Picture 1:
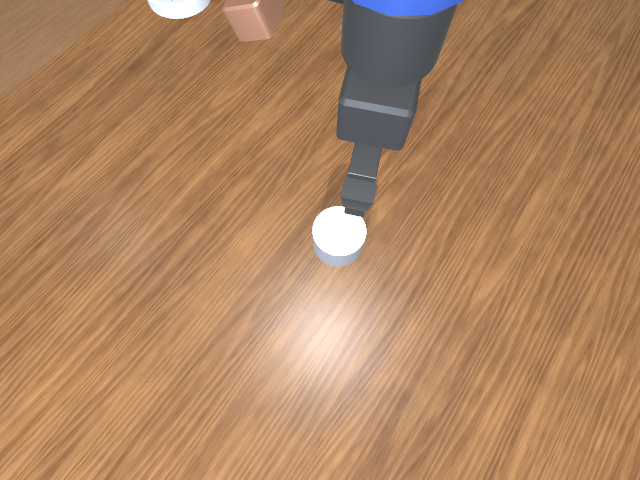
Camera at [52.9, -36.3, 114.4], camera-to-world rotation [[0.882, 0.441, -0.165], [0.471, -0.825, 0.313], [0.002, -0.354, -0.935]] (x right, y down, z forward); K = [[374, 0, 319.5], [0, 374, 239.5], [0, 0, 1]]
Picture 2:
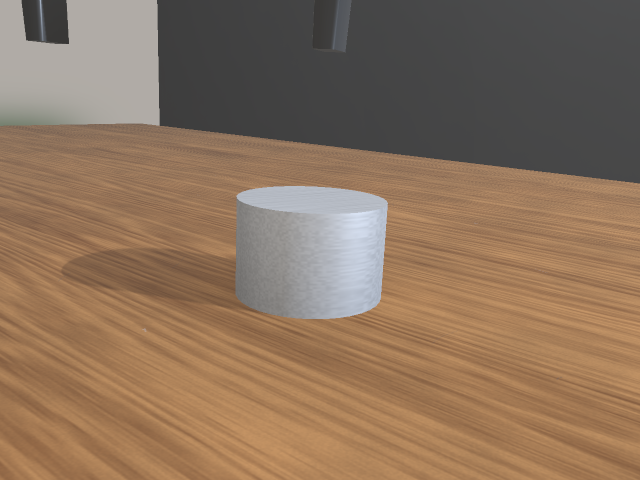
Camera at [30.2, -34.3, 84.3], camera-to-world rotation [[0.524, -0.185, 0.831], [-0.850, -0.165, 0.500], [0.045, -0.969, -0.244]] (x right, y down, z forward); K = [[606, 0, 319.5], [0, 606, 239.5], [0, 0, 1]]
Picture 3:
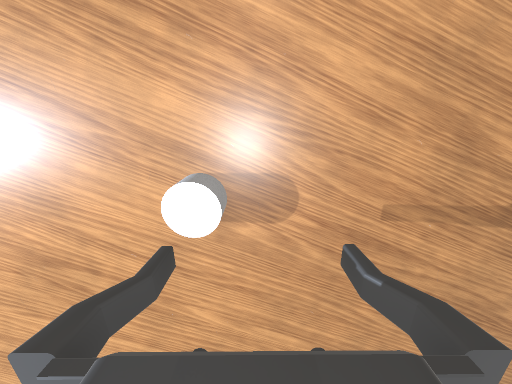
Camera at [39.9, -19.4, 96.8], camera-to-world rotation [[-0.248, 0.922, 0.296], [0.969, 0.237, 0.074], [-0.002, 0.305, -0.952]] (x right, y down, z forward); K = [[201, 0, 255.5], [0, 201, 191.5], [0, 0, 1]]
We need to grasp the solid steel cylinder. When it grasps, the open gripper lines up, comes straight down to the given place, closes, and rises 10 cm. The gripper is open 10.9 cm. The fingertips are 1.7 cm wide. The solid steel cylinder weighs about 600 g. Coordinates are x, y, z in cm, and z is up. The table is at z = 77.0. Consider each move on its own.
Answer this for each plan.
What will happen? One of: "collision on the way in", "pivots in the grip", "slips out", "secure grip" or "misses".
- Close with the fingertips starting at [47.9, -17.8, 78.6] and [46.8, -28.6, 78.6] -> secure grip
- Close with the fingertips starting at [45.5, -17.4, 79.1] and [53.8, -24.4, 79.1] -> slips out
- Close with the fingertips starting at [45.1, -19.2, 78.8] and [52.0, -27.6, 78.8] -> secure grip
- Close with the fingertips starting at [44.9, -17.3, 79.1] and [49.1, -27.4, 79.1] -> secure grip
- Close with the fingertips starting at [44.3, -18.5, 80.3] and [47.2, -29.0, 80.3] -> slips out
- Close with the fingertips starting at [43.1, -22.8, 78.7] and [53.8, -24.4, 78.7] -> secure grip
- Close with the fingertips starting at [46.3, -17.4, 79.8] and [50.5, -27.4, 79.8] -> secure grip
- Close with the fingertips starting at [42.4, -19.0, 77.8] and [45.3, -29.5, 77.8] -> misses
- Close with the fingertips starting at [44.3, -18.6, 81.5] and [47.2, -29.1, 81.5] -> misses
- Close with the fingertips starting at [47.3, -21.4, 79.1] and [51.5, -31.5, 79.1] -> collision on the way in
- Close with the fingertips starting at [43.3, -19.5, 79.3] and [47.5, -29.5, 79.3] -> slips out
